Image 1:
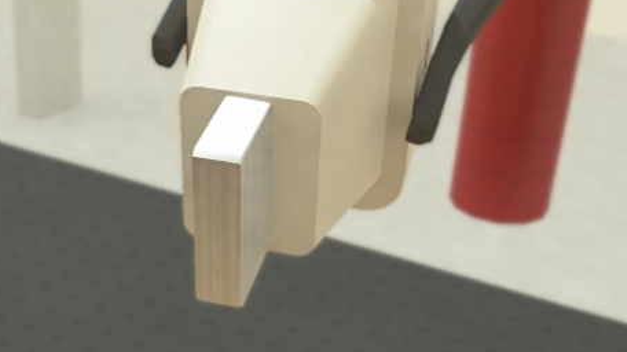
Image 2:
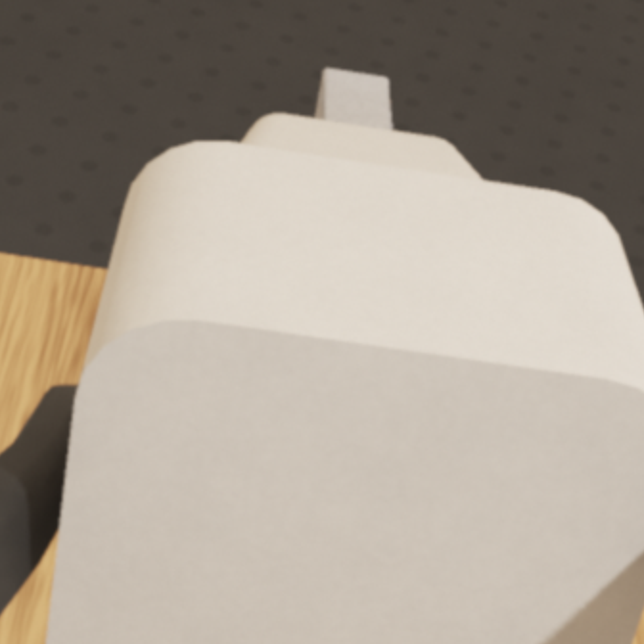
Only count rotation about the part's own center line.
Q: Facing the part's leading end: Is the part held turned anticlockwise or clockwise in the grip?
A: anticlockwise
